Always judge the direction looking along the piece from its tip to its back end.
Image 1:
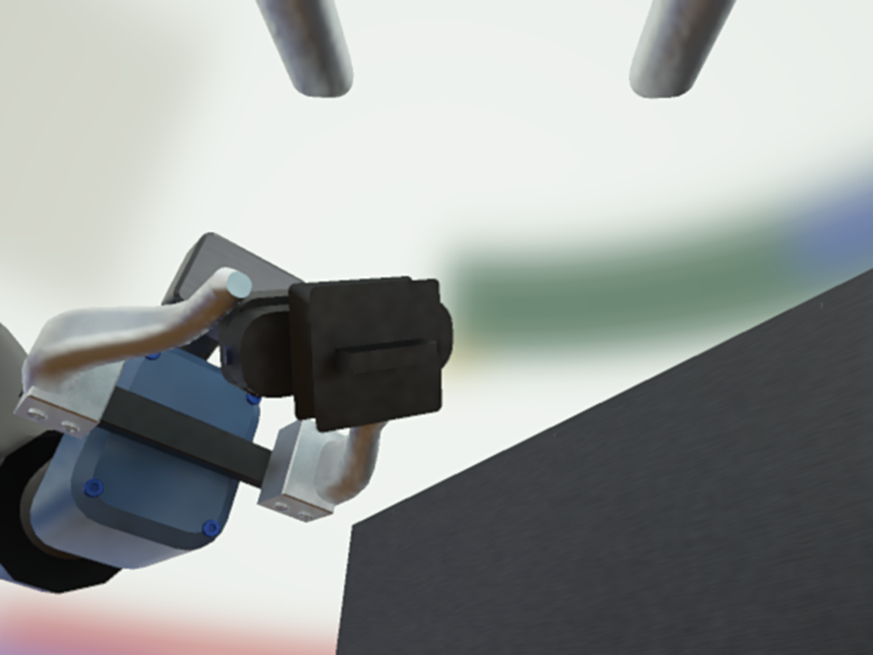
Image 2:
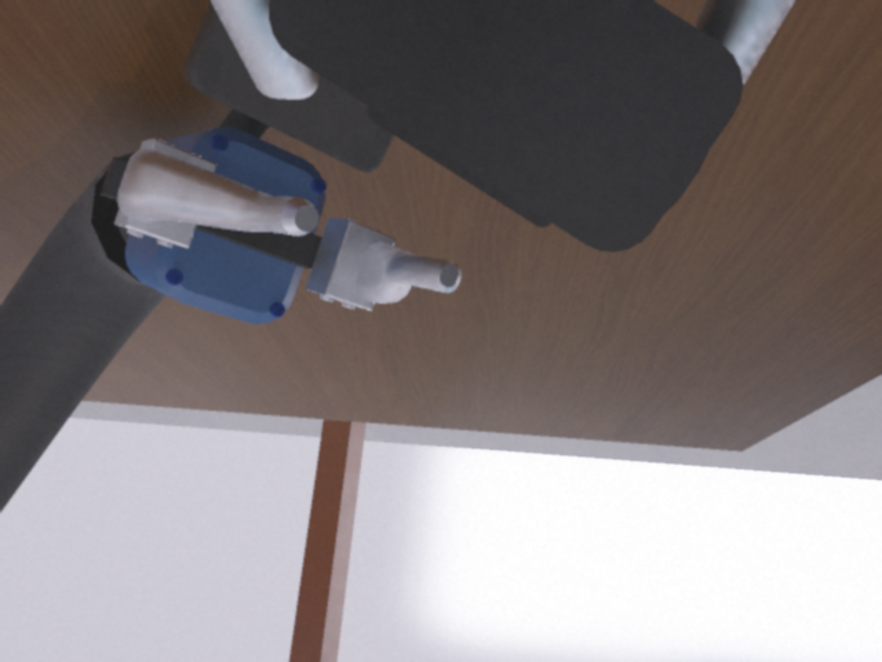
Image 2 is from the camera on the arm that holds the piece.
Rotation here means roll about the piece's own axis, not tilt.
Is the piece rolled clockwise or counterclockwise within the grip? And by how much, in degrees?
Counterclockwise, 31°

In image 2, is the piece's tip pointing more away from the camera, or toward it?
Away
